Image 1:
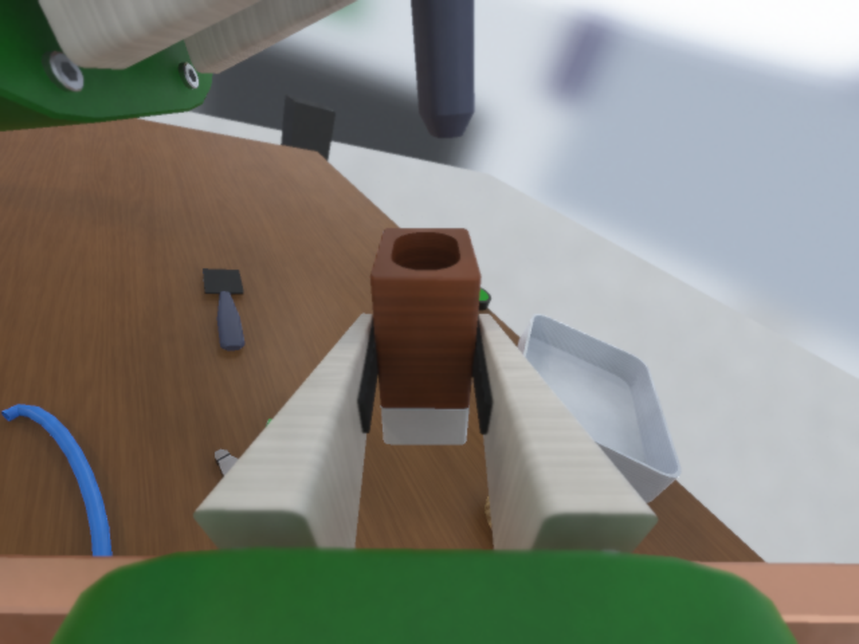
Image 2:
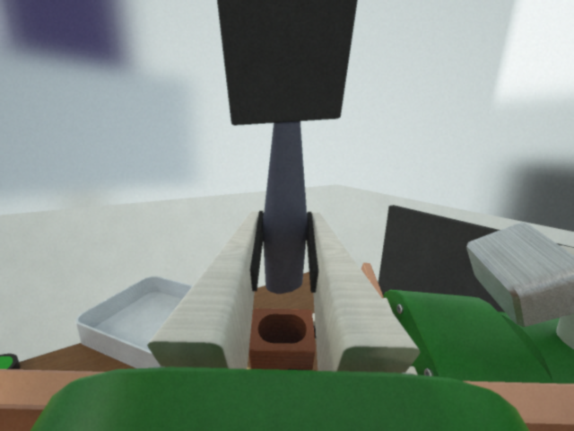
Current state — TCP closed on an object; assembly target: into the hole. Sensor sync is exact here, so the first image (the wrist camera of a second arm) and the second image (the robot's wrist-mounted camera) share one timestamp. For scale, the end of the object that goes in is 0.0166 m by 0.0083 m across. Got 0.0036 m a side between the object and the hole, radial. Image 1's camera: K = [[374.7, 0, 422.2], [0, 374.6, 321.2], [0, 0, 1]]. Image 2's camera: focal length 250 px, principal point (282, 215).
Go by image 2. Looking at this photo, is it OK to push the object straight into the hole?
Not yet. Tilt the object's tail end 4.5° further from the camera, pivoting on its leading end. Twist it 14.0° clockwise, as seen from its tail end. Shift the object 3.9 mm nearer to the camera. Then push it straight in.
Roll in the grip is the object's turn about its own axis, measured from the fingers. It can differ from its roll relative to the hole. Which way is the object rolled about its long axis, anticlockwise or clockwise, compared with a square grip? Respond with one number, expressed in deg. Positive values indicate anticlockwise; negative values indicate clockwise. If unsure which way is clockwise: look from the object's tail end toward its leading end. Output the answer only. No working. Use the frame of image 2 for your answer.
14.0
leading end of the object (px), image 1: (446, 135)
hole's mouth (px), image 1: (425, 249)
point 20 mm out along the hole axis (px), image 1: (426, 156)
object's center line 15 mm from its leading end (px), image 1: (442, 40)
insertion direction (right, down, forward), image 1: [0.00, 0.84, 0.54]
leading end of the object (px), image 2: (284, 288)
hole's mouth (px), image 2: (282, 328)
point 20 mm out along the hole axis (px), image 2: (282, 301)
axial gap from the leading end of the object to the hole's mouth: 23.9 mm
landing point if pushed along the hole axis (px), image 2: (283, 320)
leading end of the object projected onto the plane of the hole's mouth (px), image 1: (442, 249)
